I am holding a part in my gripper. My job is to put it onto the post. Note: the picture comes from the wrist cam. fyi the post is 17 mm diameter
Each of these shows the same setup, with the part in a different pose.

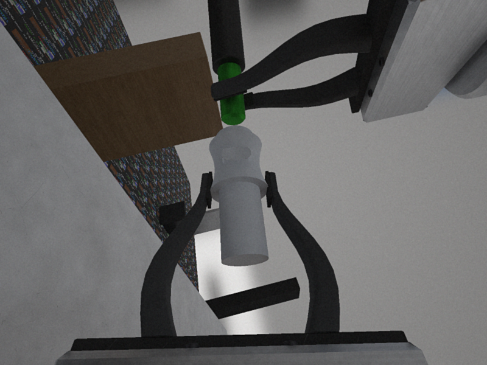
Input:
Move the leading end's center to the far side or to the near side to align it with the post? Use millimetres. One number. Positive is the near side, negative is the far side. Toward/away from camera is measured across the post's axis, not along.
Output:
7.0
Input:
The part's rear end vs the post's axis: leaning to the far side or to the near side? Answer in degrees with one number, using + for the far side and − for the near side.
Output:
-19
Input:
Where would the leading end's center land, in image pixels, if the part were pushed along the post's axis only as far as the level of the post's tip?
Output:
[233, 125]
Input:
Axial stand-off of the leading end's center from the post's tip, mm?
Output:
9.9 mm

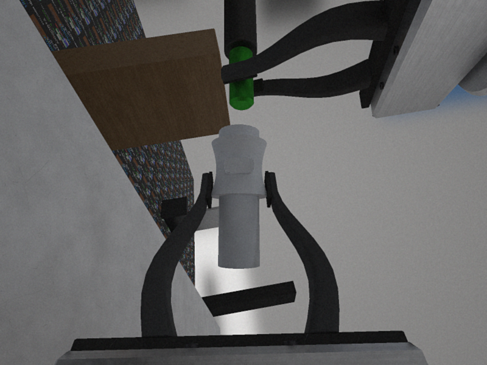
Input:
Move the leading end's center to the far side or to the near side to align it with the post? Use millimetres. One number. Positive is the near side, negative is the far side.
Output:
-0.4
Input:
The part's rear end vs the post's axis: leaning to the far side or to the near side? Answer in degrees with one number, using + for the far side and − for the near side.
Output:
1
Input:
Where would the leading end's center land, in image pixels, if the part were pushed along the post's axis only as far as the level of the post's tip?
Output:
[238, 105]
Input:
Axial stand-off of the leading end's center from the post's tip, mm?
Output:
19.6 mm

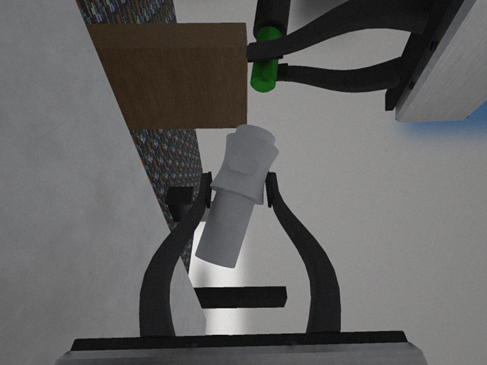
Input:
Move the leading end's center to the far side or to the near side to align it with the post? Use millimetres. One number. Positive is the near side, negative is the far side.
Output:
6.8
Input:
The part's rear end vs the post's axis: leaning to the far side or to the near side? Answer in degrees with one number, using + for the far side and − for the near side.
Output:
0
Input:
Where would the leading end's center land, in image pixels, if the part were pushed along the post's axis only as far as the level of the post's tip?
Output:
[261, 92]
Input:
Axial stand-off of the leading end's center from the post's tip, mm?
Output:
30.9 mm

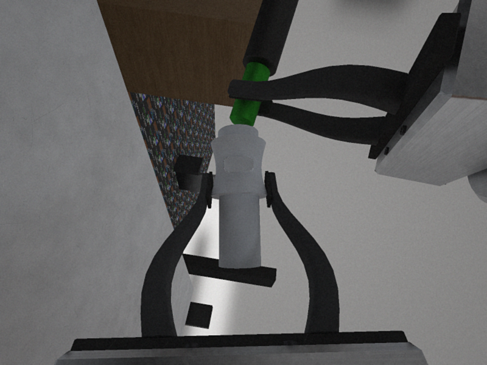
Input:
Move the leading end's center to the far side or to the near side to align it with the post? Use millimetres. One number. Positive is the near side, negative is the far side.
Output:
2.4
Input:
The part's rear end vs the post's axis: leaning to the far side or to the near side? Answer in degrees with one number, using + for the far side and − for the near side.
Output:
-8
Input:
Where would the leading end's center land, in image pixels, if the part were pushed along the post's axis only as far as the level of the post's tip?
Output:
[240, 125]
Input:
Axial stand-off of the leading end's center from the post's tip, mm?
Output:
5.3 mm

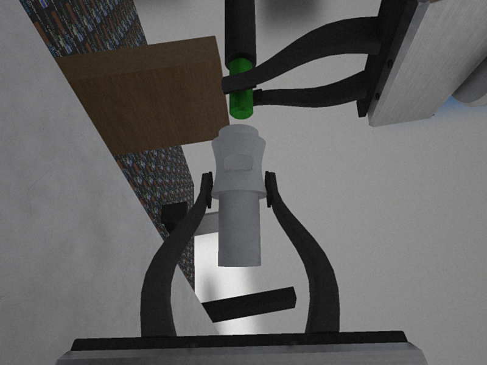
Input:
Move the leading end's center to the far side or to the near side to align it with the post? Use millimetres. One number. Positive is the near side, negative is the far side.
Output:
-3.3
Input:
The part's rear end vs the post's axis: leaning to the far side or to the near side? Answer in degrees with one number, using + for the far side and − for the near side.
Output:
-2
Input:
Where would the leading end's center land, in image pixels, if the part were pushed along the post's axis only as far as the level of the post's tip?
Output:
[238, 113]
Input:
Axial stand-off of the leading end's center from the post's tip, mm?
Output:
15.1 mm

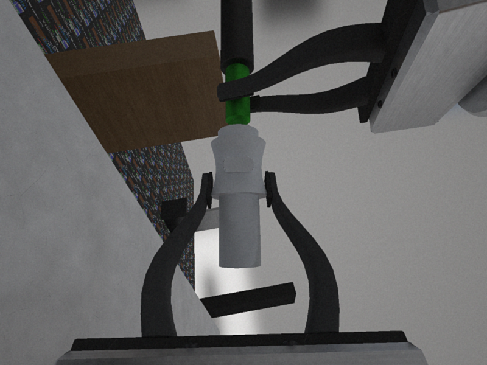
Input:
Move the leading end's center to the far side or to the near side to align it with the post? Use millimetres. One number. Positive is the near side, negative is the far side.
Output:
0.0
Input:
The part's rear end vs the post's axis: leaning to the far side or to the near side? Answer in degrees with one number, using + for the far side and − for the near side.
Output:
0
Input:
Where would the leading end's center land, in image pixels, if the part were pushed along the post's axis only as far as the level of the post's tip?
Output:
[238, 123]
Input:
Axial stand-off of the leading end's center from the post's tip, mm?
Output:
6.6 mm

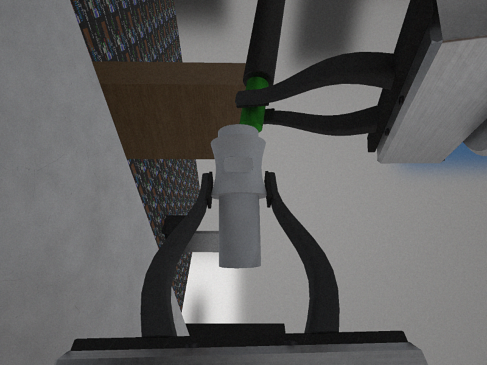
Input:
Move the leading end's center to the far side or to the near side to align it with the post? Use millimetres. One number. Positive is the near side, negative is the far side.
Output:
-8.6
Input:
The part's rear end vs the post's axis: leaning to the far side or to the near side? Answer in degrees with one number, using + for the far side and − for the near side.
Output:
6
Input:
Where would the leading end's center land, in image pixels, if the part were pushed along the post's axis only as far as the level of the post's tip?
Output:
[240, 121]
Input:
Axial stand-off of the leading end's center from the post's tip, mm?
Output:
8.5 mm

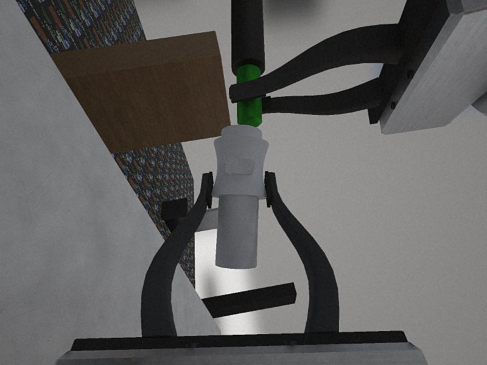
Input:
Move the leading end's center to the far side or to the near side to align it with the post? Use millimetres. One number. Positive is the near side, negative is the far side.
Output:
-0.9
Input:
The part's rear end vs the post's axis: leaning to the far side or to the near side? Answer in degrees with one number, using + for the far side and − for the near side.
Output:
3
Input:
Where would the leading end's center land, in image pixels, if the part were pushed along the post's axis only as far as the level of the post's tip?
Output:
[241, 124]
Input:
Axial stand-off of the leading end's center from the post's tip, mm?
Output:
5.5 mm
